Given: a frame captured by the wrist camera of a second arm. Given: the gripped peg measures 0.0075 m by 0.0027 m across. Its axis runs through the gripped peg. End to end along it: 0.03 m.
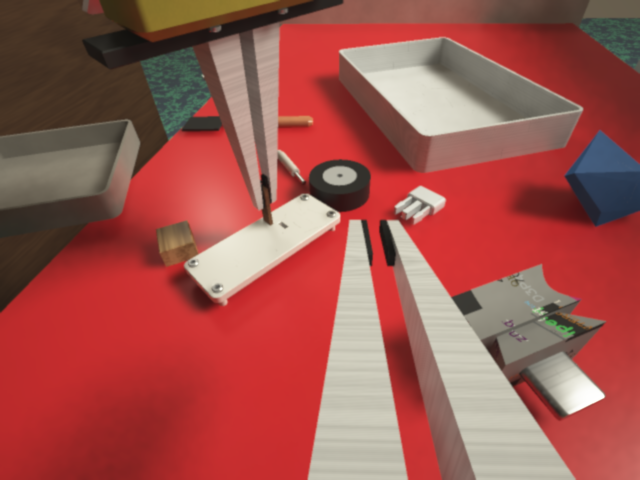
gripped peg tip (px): (268, 222)
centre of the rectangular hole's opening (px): (283, 225)
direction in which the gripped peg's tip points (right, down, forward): [0.02, 0.70, 0.72]
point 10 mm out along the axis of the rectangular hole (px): (281, 213)
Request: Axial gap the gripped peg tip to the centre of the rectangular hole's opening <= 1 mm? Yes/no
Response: yes
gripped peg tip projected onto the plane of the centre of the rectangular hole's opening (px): (268, 223)
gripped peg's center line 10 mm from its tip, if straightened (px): (266, 210)
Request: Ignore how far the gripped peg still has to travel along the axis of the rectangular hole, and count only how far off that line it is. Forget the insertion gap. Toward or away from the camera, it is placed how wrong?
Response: Too far away from the camera
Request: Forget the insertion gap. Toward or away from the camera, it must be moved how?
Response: Toward the camera
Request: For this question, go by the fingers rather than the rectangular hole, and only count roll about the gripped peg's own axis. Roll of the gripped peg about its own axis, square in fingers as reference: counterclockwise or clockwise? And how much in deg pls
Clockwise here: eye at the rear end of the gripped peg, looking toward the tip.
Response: Unclear from this view: probably between 20 degrees clockwise and 13 degrees counterclockwise. A closer look or another angle would help.
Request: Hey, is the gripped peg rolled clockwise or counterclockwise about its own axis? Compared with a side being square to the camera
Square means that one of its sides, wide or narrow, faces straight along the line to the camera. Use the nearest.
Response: counterclockwise
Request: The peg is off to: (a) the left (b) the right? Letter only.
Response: a
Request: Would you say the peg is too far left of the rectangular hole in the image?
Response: Yes
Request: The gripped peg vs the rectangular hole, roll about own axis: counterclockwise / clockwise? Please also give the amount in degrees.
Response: Hard to tell from this view: somewhere between 16 degrees clockwise and 17 degrees counterclockwise. I'd look again from closer, or from another side.
